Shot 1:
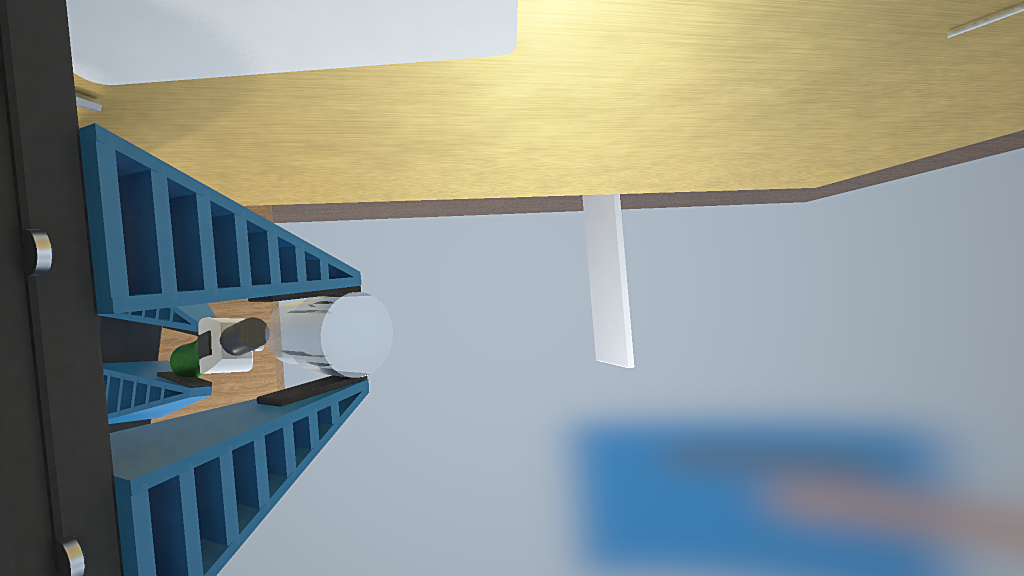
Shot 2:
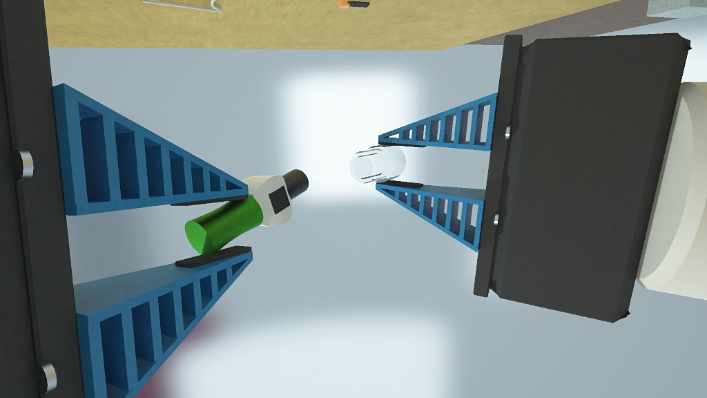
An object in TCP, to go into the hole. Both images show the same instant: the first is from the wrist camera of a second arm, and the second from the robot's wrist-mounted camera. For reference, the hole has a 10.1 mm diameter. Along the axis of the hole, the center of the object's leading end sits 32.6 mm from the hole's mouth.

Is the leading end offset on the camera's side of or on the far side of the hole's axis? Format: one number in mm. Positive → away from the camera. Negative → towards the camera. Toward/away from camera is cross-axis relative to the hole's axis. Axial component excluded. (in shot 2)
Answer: 6.3
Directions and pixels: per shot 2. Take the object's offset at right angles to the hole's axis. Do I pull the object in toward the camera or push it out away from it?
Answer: Pull it in toward the camera, 6.3 mm.
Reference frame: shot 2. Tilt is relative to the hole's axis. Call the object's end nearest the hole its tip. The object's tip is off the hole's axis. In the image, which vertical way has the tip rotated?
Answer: Up
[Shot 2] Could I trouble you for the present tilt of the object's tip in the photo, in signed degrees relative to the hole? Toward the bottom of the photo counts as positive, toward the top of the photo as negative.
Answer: -13.2°
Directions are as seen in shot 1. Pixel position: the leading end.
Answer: (254, 332)
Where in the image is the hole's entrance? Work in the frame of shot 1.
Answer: (295, 332)
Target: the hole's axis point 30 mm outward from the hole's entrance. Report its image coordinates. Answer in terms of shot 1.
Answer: (235, 330)
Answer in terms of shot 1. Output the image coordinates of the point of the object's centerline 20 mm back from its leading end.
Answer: (222, 346)
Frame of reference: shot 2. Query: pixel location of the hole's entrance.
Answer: (362, 167)
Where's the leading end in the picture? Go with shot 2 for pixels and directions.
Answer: (299, 180)
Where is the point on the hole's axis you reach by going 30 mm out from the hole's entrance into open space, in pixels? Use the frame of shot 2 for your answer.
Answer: (317, 177)
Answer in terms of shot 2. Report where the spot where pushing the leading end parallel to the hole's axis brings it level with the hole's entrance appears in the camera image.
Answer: (350, 168)
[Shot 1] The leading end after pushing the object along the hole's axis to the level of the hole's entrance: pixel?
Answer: (320, 334)
